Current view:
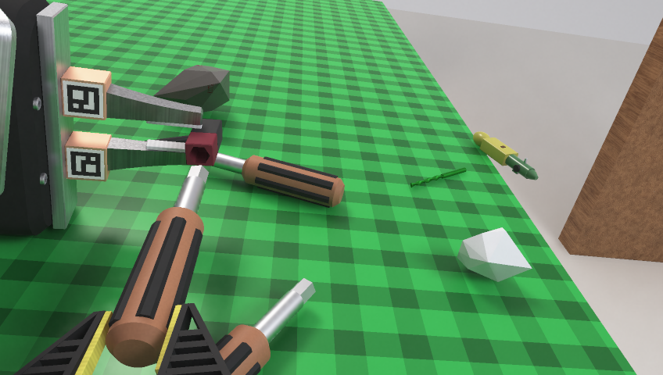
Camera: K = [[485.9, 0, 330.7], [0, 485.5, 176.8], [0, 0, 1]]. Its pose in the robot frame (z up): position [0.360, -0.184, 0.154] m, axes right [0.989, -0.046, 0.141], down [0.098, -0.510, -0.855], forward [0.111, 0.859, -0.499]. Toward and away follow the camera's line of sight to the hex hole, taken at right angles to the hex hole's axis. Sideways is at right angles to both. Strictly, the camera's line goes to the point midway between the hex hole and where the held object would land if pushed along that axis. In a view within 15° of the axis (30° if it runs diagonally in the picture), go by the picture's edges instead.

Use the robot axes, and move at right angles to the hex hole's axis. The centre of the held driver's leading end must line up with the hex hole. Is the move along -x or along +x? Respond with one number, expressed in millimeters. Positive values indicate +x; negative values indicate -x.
-1.3
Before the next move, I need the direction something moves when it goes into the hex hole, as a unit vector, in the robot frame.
[0.00, 1.00, 0.00]
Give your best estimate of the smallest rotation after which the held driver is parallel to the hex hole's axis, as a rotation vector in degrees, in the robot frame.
[0, 0, -1]
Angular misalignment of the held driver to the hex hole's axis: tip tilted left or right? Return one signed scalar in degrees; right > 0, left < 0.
-1
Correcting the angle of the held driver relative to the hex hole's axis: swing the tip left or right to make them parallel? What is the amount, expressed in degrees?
1° right
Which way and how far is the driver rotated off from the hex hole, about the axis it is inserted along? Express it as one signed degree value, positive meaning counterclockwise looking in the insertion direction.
+9°
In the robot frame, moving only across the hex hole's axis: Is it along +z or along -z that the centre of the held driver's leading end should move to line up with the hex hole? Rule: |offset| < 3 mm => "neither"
+z
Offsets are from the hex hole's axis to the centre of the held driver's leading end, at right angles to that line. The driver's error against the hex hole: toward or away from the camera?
Away
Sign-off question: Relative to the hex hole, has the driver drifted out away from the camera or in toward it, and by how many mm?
Out away from the camera, 3.4 mm
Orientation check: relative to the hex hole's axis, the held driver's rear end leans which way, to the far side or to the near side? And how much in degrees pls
0°
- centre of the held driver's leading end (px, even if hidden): [198, 172]
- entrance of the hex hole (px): [199, 155]
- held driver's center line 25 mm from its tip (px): [187, 205]
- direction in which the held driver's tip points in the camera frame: [-0.06, -0.51, 0.86]
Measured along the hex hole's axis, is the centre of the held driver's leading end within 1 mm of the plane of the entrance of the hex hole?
no
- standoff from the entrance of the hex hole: 8.3 mm
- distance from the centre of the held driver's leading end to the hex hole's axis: 4.2 mm
